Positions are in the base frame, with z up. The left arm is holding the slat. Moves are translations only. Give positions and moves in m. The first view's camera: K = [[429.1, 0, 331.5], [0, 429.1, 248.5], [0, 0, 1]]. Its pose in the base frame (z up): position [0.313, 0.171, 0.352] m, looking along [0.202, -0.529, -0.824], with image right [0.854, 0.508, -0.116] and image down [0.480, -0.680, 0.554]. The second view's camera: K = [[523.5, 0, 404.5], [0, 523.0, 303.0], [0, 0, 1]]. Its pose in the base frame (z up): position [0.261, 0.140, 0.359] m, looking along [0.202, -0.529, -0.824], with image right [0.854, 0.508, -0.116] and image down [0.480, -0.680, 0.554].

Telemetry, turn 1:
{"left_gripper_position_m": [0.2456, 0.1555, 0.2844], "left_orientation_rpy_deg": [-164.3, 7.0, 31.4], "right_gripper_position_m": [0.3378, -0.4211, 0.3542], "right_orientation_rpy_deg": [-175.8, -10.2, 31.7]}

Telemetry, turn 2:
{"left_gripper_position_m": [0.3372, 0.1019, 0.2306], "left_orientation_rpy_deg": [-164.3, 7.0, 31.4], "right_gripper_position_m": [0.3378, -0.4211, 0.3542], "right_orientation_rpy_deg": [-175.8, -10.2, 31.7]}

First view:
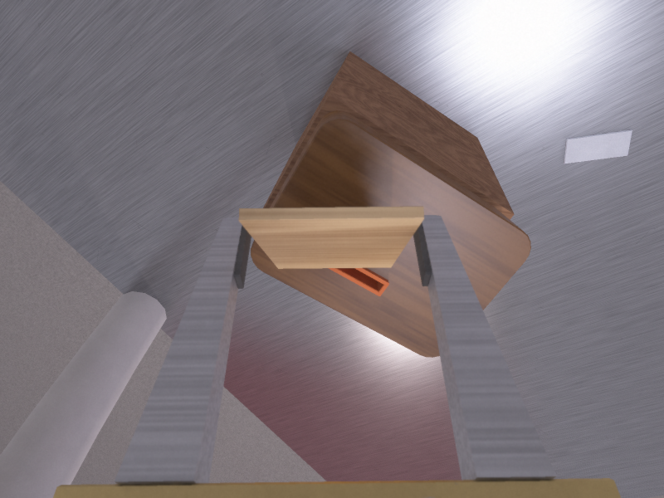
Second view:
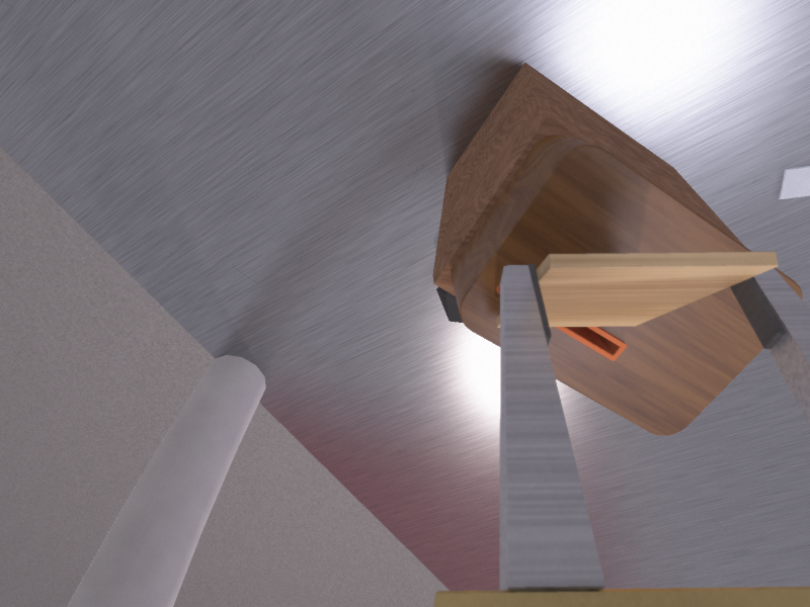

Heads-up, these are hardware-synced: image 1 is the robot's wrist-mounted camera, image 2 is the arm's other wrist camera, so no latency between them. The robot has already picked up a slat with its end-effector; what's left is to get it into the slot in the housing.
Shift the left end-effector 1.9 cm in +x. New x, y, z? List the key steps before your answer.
Now at [0.3372, 0.1019, 0.2306]
Move by [0.0190, 0.0000, 0.0000]
x: 0.3372 + 0.0190 = 0.3562
y: 0.1019 + 0.0000 = 0.1019
z: 0.2306 + 0.0000 = 0.2306
So: [0.3562, 0.1019, 0.2306]
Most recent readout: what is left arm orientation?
[-164.3, 7.0, 31.4]
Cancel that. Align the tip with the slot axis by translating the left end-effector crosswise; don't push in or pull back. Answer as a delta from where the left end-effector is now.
[0.0001, -0.0001, 0.0000]
